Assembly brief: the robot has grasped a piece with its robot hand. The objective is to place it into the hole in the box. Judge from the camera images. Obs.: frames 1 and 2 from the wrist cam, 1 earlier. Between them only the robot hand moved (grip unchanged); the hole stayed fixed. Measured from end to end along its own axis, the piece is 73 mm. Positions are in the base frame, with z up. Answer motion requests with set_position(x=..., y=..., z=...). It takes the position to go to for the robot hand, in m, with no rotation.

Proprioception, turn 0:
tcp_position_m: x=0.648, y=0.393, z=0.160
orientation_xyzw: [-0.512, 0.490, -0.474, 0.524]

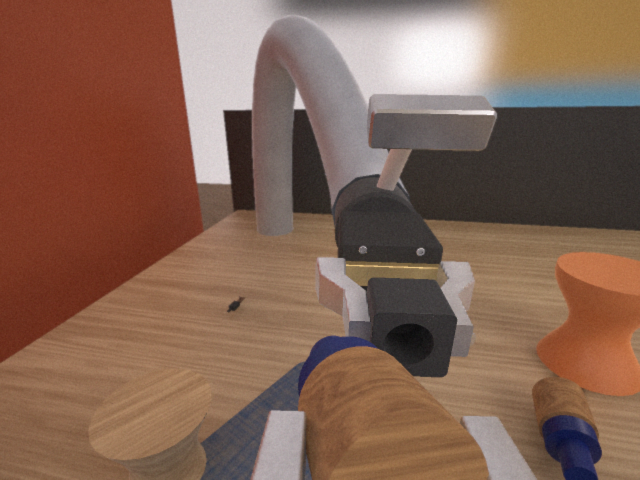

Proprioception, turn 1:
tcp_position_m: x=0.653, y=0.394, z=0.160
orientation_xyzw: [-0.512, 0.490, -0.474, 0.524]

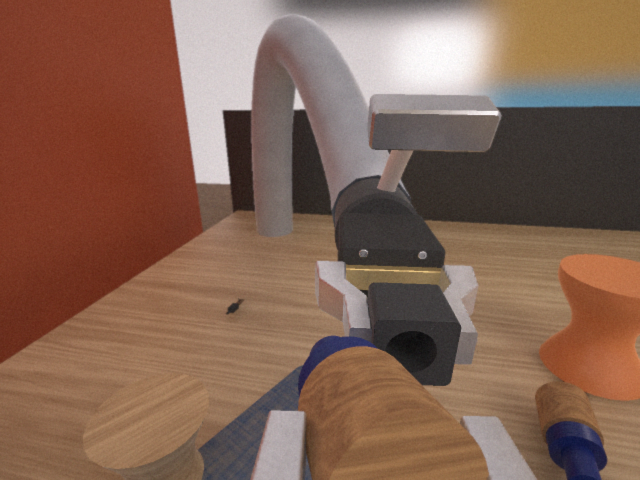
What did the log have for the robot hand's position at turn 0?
x=0.648, y=0.393, z=0.160
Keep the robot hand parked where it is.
set_position(x=0.653, y=0.394, z=0.160)
